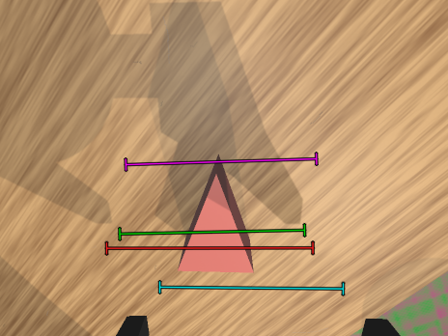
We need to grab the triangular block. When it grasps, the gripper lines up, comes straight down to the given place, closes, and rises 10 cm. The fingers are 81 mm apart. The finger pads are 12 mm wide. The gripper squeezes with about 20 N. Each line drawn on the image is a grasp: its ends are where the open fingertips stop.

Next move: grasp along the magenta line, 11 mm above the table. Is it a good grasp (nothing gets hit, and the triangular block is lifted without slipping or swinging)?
Yes.
